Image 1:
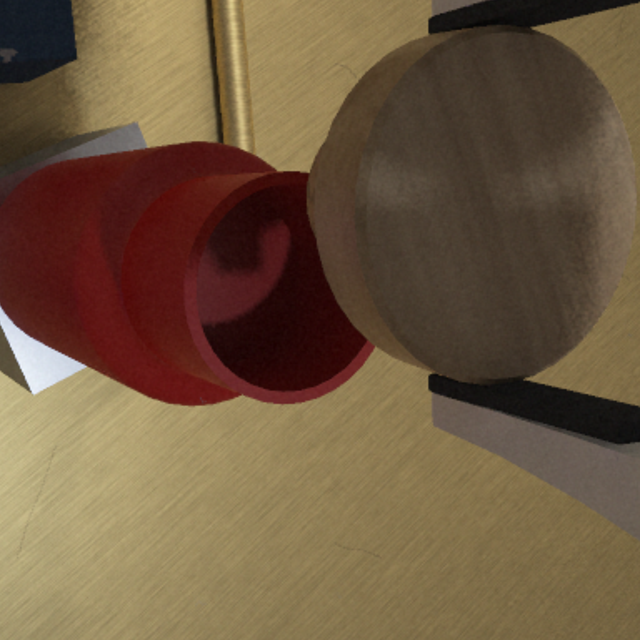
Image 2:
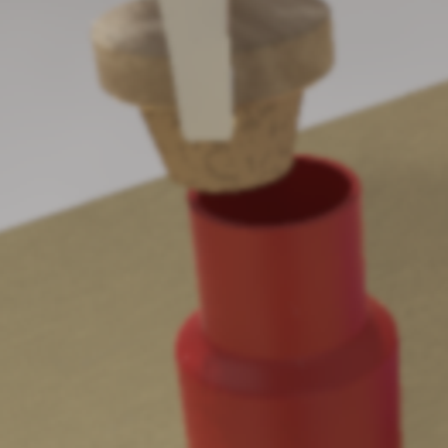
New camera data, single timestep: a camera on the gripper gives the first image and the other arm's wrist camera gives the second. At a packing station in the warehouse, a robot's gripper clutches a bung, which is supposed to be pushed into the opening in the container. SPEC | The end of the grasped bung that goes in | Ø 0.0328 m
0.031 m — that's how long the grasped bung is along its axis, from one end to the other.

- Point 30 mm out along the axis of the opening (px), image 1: (395, 303)
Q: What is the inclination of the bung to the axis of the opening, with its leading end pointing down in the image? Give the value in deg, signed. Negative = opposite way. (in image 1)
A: -3
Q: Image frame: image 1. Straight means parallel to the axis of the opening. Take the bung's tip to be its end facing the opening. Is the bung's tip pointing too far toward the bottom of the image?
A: No
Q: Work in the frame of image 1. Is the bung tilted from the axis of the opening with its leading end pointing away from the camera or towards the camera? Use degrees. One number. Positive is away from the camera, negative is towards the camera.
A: -2
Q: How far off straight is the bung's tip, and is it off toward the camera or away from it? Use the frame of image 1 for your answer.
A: 2°, toward the camera
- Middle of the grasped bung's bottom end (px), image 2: (229, 166)
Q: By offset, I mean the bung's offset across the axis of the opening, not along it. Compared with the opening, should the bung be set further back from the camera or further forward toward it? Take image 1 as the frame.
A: Further forward
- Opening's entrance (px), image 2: (274, 189)
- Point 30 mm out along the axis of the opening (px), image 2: (263, 56)
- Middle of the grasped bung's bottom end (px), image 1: (377, 194)
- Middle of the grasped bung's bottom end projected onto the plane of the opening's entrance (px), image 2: (235, 223)
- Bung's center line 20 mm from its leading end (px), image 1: (458, 202)
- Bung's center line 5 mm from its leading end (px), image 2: (227, 142)
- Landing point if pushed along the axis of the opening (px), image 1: (335, 195)
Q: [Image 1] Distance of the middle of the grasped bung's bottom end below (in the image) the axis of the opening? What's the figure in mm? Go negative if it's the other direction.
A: -15
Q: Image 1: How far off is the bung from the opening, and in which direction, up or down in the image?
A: 15 mm up
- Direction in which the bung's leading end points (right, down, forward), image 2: [0.05, 0.88, 0.48]
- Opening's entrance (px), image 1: (293, 287)
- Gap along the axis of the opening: 13 mm
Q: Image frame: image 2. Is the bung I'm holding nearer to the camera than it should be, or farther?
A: It's nearer than it should be.
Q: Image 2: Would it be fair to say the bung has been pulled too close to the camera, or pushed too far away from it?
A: pulled
